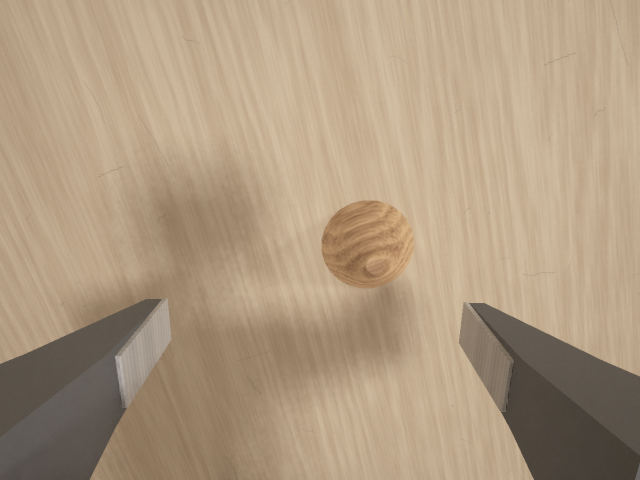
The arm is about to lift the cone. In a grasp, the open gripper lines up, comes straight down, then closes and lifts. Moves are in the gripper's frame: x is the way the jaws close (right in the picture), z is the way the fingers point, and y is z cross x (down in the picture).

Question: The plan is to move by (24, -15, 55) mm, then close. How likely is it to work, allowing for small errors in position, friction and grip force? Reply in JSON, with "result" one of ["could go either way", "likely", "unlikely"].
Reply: {"result": "unlikely"}

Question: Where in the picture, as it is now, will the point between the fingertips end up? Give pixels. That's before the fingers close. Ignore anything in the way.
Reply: (374, 228)

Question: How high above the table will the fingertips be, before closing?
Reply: 17 mm
